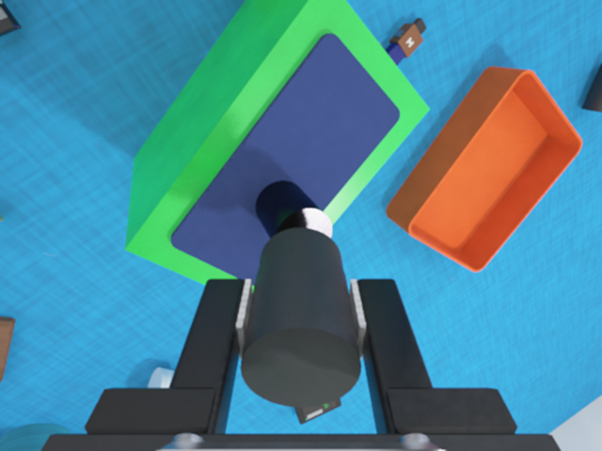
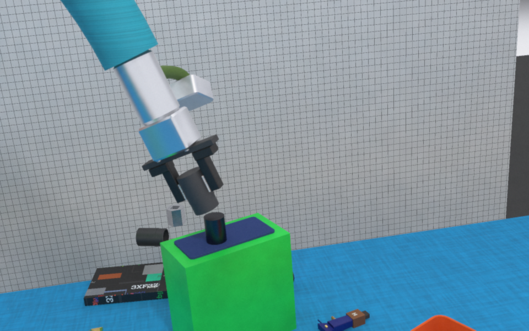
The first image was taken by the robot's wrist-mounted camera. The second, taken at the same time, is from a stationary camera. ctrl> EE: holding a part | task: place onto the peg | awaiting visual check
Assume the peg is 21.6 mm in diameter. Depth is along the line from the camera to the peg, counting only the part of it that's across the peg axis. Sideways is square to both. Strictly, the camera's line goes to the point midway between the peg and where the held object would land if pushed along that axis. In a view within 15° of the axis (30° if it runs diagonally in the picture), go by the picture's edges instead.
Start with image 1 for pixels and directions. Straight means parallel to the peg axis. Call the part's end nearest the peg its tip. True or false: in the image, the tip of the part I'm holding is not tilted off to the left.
True

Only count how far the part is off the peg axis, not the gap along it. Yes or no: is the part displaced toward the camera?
No

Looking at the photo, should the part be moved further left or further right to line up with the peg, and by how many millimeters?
Further right, 6.0 mm
